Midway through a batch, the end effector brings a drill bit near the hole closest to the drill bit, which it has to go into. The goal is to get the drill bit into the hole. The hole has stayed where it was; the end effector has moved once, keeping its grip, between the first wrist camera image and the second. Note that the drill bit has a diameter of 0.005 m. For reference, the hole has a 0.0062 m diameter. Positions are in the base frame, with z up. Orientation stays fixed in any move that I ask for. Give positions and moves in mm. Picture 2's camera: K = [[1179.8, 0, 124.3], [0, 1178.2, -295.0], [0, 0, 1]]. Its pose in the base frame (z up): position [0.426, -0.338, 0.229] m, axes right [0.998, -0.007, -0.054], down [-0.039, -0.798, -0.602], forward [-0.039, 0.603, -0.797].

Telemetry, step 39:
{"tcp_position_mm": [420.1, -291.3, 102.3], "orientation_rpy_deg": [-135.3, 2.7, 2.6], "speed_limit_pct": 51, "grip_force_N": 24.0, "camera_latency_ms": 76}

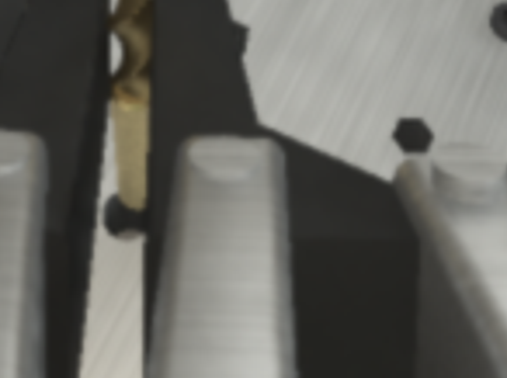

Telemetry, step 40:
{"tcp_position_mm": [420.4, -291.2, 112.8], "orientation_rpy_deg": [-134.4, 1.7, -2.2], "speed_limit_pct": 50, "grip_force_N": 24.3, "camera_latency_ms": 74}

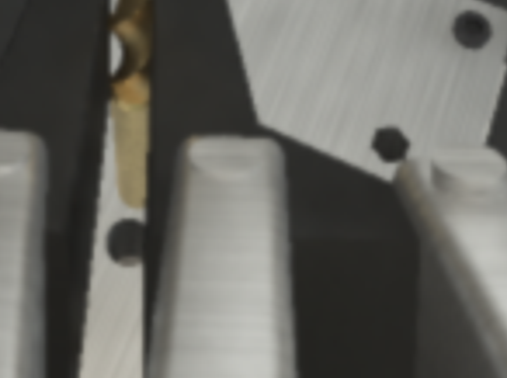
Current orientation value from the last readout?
[-134.4, 1.7, -2.2]

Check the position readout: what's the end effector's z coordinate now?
112.8 mm

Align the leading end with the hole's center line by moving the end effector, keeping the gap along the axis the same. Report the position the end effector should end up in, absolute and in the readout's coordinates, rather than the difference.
[419.0, -293.0, 113.0]

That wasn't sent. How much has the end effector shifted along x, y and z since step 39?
[0.3, 0.1, 10.5]
